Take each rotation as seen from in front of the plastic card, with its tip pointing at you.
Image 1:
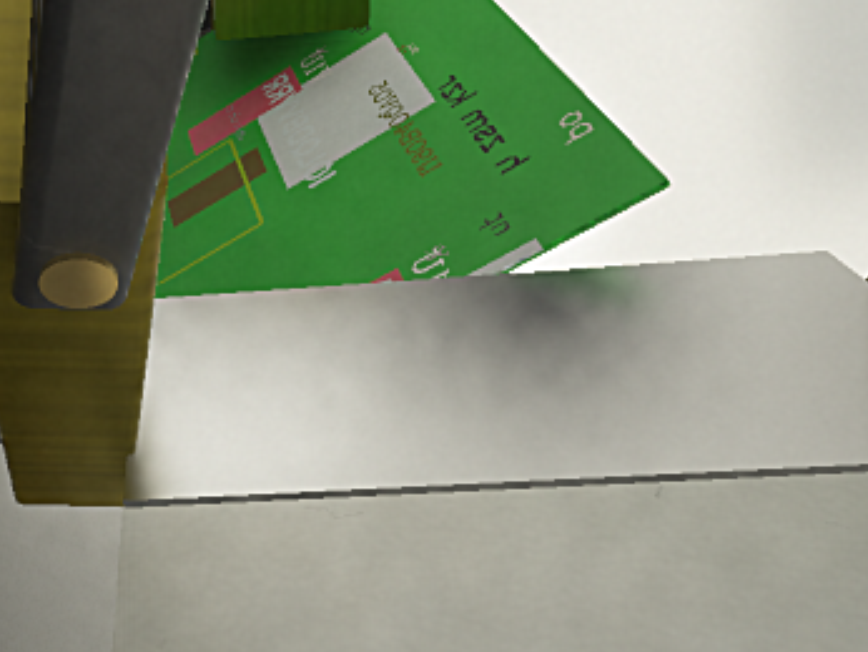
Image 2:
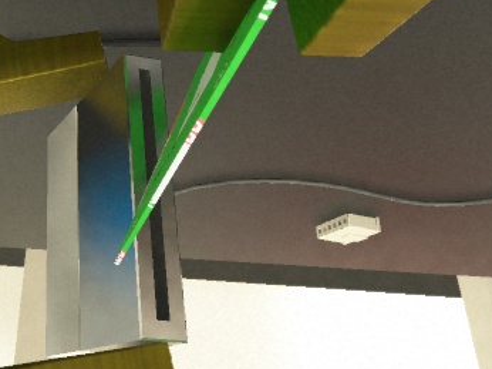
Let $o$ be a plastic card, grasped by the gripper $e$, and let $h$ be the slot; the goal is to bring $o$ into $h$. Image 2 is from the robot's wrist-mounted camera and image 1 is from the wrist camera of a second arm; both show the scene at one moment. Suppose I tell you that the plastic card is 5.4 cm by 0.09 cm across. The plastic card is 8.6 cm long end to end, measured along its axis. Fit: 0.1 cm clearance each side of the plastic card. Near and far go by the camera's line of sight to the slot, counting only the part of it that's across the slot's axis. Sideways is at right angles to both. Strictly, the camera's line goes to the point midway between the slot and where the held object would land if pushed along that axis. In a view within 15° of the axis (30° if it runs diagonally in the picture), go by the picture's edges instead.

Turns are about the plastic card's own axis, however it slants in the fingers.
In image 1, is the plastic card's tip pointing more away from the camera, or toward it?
toward
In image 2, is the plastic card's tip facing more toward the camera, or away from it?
away
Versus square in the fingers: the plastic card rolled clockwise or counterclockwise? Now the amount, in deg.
counterclockwise, 27.5°
